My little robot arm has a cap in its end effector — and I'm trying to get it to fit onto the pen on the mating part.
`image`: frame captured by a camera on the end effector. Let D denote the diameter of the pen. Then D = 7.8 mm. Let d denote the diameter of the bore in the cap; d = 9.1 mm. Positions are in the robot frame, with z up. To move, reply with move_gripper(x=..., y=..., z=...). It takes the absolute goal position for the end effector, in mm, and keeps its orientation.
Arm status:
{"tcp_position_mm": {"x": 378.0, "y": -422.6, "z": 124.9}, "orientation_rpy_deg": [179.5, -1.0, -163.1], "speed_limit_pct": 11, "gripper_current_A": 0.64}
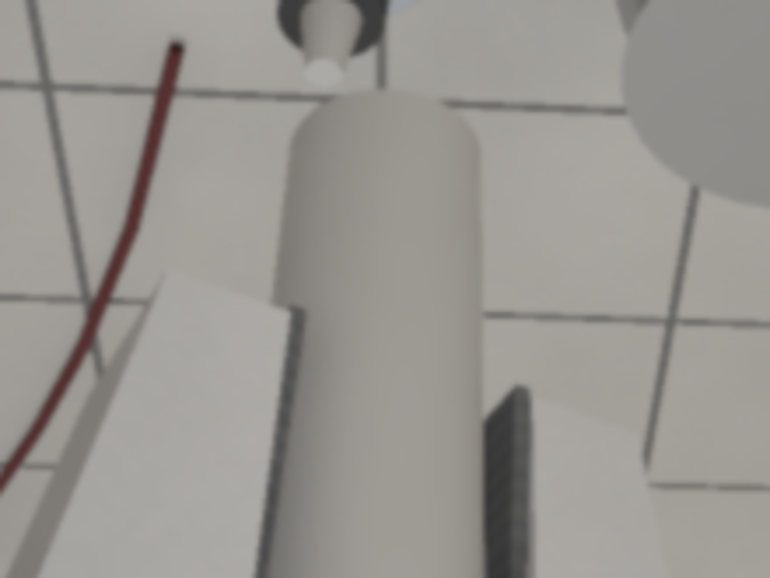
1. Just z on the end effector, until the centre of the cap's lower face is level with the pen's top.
move_gripper(x=378.0, y=-422.6, z=117.5)
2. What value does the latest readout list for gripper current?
0.64 A
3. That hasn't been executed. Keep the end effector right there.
move_gripper(x=378.0, y=-422.6, z=124.9)
